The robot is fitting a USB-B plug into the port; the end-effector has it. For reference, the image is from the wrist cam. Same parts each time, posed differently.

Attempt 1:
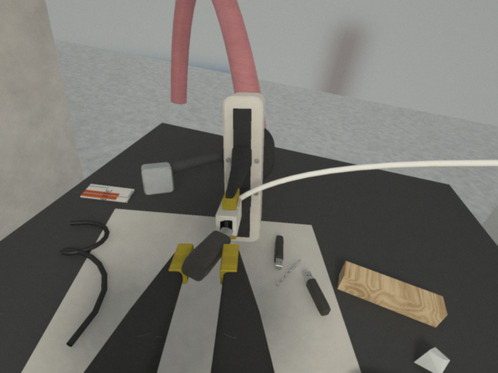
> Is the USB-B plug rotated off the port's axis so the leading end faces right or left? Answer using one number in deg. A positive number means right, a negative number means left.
+12
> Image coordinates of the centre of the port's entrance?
[226, 226]
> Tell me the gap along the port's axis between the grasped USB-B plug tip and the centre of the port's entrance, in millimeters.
9.5 mm

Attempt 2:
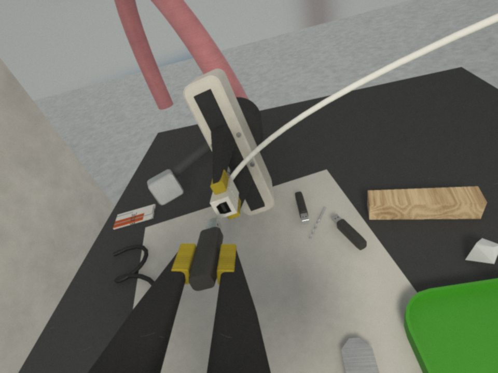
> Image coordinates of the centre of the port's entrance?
[223, 208]
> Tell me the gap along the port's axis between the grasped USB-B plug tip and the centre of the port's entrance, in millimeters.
20.4 mm

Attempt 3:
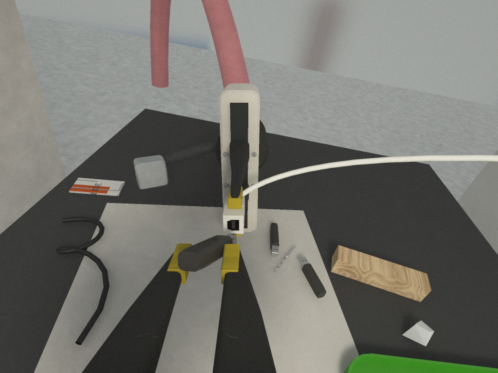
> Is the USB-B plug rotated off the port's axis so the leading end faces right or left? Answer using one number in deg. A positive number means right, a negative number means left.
+23
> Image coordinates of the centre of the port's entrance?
[233, 225]
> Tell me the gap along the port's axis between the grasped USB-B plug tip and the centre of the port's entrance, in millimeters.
16.1 mm

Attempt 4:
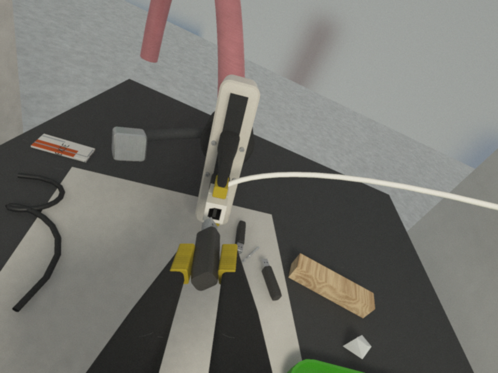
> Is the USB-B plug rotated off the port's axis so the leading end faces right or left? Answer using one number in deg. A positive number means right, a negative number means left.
-3
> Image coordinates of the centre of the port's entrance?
[214, 213]
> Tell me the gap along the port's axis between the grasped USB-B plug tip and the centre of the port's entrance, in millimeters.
14.4 mm

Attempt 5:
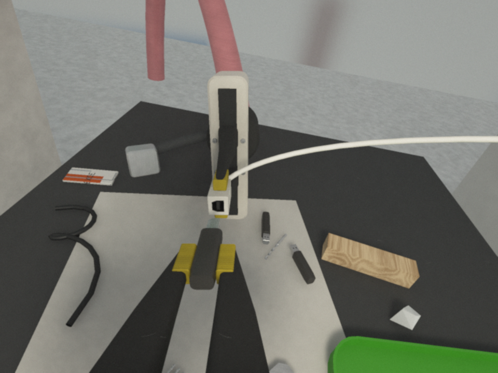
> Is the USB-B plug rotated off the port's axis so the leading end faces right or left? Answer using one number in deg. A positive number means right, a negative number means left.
0
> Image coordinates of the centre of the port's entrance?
[218, 206]
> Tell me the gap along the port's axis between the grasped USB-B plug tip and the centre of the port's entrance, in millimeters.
21.1 mm

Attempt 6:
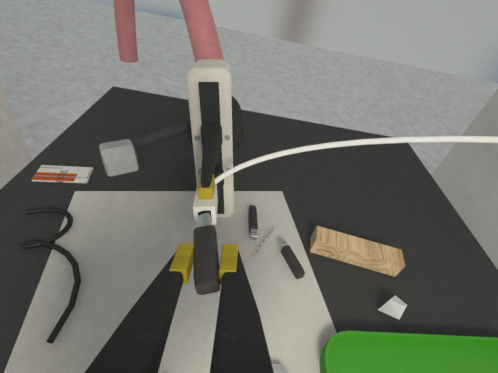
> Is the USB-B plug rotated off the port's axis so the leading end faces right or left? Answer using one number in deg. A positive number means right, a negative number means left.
-7
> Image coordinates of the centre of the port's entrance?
[204, 216]
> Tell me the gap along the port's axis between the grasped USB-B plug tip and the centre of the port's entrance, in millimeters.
7.2 mm

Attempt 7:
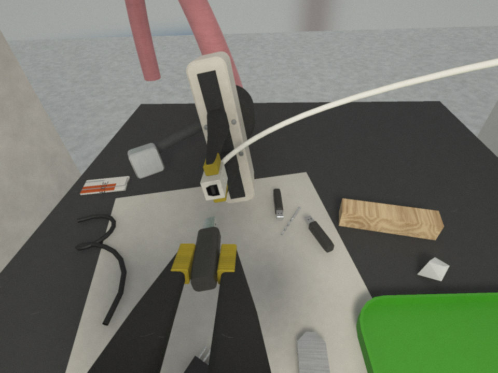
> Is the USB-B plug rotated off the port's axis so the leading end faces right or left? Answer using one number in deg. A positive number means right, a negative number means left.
-2
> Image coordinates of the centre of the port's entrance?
[212, 190]
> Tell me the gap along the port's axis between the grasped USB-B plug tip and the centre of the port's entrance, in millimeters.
27.5 mm
